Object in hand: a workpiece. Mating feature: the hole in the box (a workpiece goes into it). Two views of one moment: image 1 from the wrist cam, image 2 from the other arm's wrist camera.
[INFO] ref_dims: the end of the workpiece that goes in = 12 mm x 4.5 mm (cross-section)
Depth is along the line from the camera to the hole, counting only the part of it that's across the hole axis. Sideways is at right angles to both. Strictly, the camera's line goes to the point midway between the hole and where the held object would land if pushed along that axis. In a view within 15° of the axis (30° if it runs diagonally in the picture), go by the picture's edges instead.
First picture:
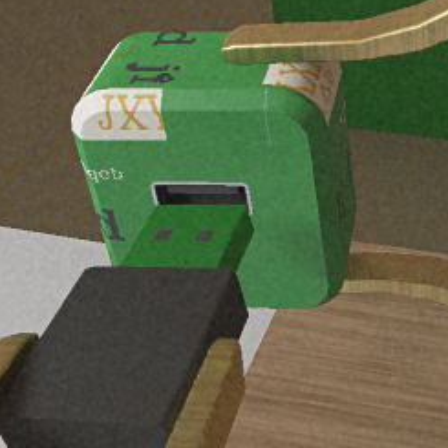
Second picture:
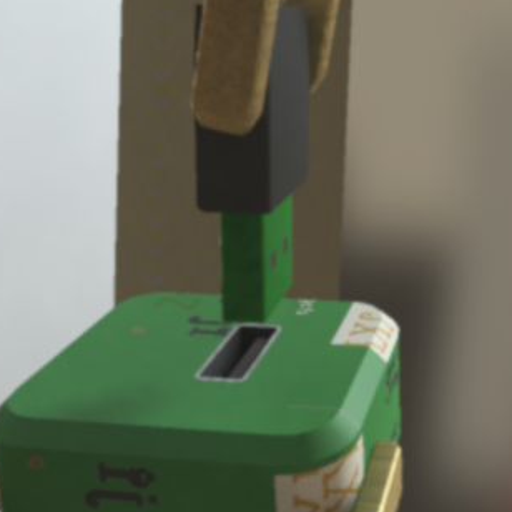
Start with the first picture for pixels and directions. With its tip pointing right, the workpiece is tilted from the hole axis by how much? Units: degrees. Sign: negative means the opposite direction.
4.8

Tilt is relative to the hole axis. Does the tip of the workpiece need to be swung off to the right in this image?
No.

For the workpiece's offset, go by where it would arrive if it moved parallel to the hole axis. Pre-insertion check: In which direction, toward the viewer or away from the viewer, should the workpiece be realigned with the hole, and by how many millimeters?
Away from the viewer, 4.8 mm

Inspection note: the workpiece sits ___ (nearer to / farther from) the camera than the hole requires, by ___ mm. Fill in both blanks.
Nearer to, 4.8 mm

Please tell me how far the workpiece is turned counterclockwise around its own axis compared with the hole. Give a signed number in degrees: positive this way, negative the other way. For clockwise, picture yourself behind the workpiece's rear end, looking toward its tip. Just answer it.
4.8

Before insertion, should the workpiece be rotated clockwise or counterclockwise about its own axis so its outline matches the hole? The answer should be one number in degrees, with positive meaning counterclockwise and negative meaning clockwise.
-4.8

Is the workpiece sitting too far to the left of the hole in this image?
No

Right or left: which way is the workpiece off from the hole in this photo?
It's off to the right.

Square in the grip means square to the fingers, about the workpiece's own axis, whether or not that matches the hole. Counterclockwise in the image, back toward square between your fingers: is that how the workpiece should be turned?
No

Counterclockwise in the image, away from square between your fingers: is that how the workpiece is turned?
Yes

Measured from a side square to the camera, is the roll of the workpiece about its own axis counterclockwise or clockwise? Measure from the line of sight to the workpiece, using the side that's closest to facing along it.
counterclockwise
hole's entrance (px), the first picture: [202, 198]
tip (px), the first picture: [205, 217]
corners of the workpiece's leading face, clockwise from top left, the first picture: [156, 203], [247, 203], [255, 231], [165, 231]
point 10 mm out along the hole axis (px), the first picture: [179, 253]
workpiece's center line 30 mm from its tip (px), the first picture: [94, 430]
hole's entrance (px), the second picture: [240, 351]
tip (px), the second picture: [259, 302]
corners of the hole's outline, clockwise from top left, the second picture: [240, 325], [278, 327], [241, 380], [197, 377]
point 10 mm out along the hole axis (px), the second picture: [235, 269]
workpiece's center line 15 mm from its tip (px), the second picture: [257, 166]
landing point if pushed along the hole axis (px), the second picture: [263, 367]
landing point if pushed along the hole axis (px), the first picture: [221, 176]
